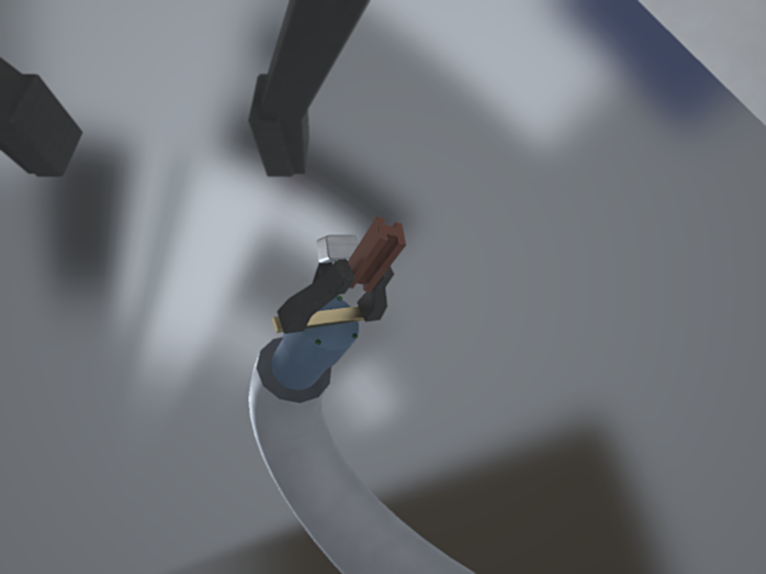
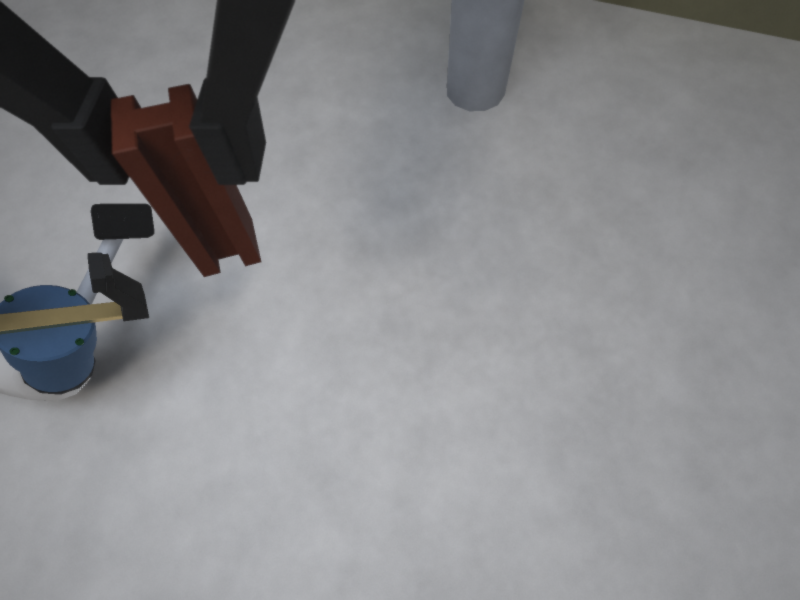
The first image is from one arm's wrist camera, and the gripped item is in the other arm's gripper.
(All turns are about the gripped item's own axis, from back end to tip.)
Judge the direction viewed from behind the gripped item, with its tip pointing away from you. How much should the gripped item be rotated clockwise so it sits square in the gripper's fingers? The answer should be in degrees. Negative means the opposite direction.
+18
